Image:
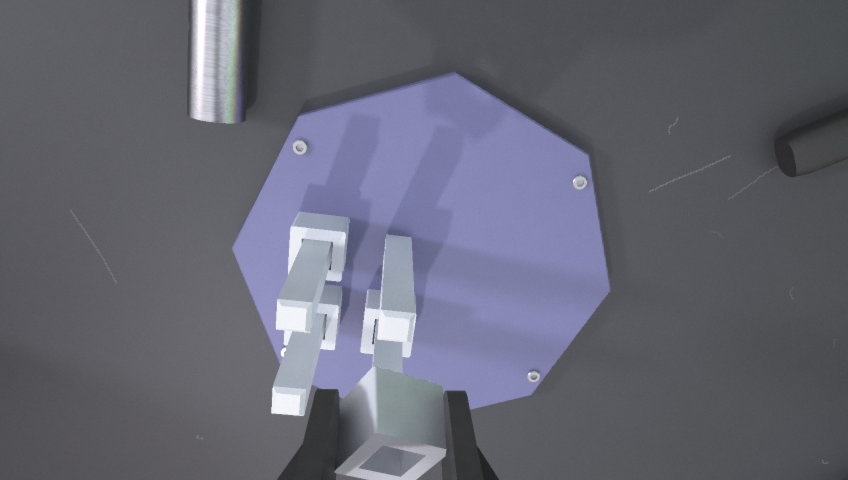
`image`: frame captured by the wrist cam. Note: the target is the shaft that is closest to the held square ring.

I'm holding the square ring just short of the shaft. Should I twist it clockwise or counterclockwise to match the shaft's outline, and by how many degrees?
Counterclockwise, 23 degrees.
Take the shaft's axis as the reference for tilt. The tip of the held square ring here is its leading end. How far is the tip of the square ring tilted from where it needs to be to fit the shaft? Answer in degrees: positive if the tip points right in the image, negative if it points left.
-4°
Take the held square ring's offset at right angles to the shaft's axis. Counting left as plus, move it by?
-1.3 mm
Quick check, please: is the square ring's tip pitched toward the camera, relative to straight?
Yes
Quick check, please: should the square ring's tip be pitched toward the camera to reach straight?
No
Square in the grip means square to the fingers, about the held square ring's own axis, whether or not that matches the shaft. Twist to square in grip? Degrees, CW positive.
-30°
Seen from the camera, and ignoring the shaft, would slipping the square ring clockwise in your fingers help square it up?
No
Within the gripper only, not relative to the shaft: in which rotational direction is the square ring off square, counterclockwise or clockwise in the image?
Clockwise
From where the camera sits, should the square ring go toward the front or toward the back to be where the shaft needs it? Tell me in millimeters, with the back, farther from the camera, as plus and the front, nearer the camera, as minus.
-3.3 mm
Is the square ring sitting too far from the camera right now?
Yes
